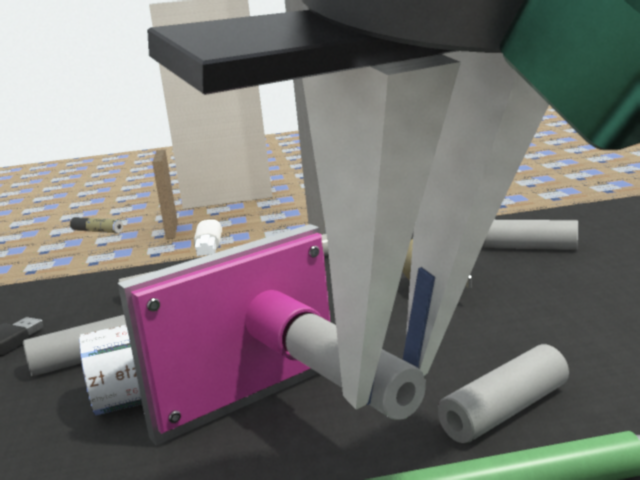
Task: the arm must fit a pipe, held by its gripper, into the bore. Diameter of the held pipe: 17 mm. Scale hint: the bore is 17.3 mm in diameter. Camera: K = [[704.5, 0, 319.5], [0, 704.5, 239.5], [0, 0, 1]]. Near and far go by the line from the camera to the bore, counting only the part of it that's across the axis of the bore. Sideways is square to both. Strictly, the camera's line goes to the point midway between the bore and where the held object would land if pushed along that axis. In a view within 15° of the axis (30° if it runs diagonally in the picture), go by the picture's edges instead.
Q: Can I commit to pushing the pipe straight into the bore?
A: Yes. It's lined up and straight, so slide it straight in.
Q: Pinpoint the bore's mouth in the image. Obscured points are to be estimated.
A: (302, 334)
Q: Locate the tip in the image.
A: (306, 336)
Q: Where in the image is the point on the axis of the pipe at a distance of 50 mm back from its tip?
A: (398, 389)
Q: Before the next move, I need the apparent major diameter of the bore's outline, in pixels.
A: 48 px
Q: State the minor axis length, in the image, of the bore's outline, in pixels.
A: 36 px
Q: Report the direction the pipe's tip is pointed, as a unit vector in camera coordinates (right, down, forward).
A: [-0.58, -0.21, 0.79]
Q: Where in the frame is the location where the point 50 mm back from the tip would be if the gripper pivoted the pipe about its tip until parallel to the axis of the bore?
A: (398, 389)
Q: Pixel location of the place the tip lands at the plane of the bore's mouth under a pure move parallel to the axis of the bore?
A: (301, 334)
